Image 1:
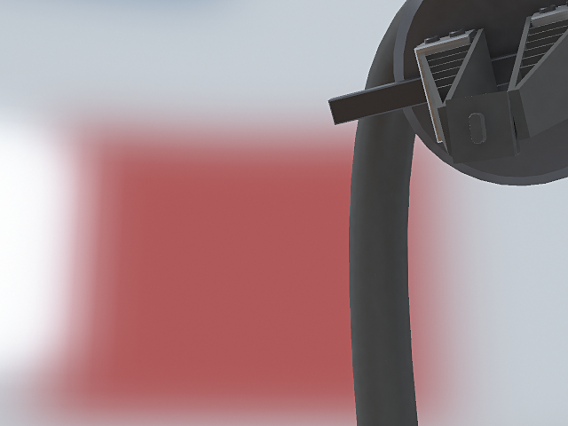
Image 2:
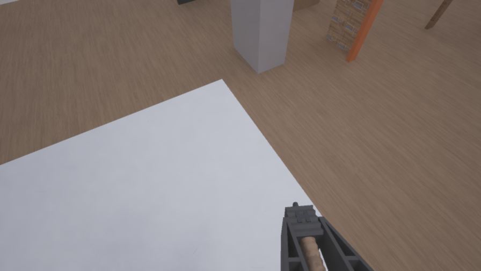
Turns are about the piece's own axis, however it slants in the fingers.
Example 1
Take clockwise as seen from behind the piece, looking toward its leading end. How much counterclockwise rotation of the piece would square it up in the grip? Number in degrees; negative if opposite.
-5
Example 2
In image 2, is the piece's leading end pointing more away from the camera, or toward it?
Away
